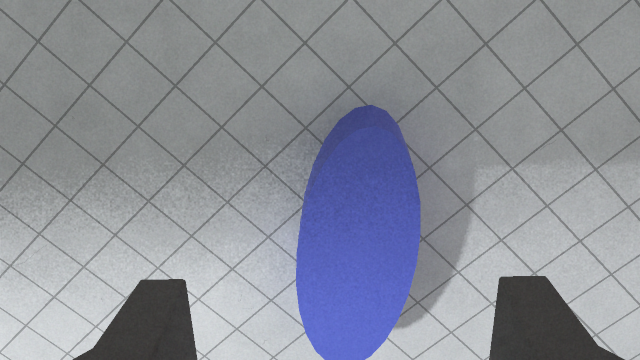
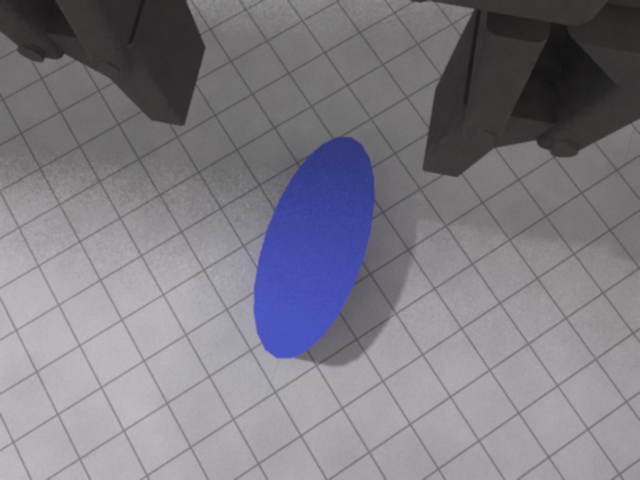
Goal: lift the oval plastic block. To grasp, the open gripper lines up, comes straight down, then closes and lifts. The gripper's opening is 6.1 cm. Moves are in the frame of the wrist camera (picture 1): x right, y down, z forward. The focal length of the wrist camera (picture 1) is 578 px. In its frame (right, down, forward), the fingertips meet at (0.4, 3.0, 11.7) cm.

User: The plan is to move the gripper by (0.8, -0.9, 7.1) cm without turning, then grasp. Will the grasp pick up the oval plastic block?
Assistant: Yes.

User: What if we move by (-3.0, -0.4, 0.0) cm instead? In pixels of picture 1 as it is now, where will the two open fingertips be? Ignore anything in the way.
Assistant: (48, 307) and (346, 305)

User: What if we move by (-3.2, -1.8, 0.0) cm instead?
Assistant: (34, 239) and (332, 236)

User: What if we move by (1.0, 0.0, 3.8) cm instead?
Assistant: (259, 291) and (487, 289)

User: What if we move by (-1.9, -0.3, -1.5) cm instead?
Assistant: (66, 329) and (409, 327)

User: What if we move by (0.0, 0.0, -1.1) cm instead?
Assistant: (179, 340) and (510, 339)

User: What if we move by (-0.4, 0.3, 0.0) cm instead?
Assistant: (174, 340) and (475, 338)
